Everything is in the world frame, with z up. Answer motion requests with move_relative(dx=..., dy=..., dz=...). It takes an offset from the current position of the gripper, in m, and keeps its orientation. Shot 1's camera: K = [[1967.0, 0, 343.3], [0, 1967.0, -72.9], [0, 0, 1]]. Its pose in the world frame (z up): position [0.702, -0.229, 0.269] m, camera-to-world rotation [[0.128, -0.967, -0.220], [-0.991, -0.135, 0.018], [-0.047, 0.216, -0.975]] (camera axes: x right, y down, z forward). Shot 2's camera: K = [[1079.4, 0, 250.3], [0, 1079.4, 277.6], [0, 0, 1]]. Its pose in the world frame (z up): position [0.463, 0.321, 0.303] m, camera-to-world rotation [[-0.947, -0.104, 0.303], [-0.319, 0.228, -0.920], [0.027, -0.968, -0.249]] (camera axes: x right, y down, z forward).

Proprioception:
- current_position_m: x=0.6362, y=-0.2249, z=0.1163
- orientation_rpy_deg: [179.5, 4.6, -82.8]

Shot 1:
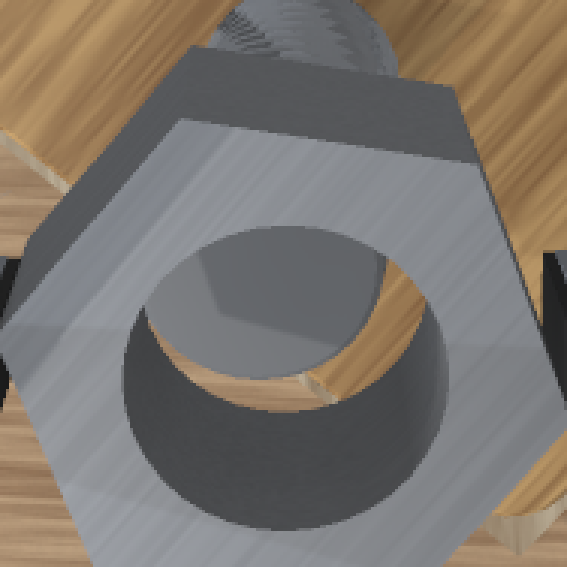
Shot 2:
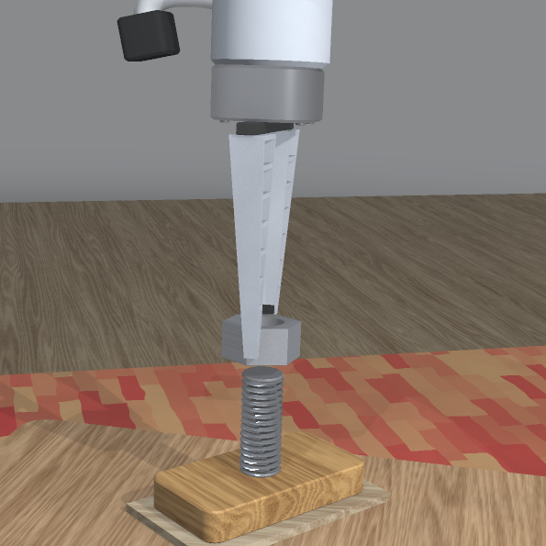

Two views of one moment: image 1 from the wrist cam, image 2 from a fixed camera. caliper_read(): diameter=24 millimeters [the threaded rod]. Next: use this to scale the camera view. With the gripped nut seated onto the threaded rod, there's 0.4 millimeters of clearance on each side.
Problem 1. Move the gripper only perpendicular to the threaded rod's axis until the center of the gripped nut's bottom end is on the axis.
move_relative(dx=-0.0025, dy=0.0029, dz=0.0000)
